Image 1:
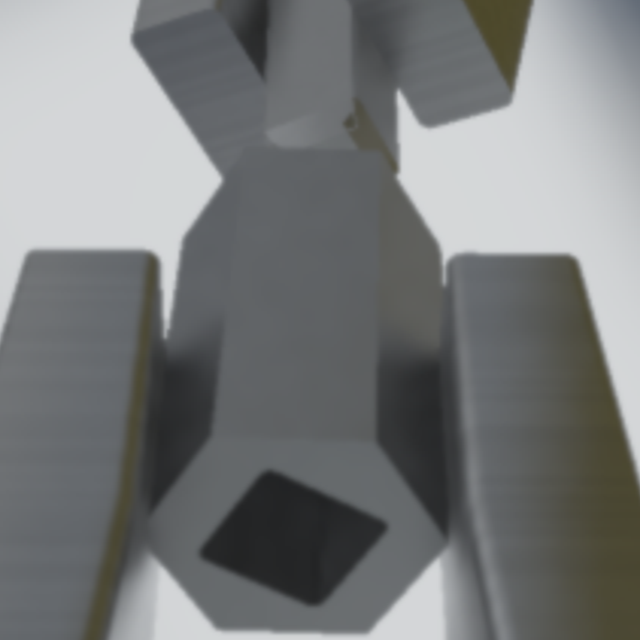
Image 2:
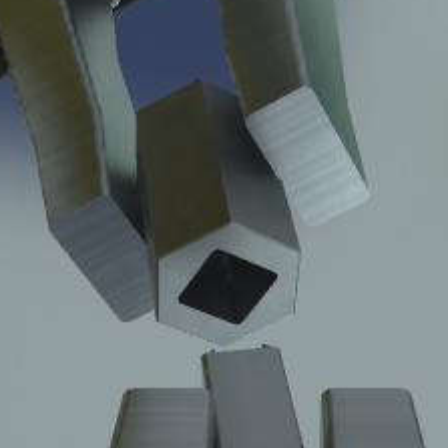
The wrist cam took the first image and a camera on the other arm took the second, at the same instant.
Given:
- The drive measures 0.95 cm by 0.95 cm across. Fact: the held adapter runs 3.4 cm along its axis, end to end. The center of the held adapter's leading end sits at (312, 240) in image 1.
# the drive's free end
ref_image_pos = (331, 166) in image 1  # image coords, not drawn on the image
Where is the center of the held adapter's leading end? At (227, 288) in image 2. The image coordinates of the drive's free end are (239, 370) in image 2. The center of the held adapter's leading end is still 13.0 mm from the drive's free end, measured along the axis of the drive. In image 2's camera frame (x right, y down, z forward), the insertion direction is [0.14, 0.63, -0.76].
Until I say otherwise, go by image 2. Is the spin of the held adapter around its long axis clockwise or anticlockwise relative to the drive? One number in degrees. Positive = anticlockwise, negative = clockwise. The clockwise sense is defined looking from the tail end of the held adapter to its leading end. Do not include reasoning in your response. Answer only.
33

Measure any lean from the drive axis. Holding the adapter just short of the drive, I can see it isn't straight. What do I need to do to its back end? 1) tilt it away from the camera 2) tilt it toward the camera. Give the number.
1

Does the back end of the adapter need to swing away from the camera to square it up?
Yes

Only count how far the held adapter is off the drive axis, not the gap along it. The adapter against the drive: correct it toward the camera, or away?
away

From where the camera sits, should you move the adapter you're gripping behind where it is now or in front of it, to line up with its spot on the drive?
Behind

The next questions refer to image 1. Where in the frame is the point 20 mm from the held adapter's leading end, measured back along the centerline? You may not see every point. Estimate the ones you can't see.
(301, 403)

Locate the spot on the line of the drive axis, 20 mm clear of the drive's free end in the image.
(331, 323)

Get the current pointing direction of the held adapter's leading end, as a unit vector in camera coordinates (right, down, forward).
[0.01, -0.59, 0.80]

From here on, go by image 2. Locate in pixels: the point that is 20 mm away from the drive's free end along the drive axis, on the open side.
(220, 276)

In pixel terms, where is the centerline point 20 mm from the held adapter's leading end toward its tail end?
(209, 196)

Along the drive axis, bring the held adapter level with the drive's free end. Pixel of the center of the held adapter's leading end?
(240, 350)

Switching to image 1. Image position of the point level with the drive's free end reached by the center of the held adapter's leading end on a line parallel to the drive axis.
(313, 142)

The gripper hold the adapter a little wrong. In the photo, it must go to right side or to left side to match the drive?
Right side
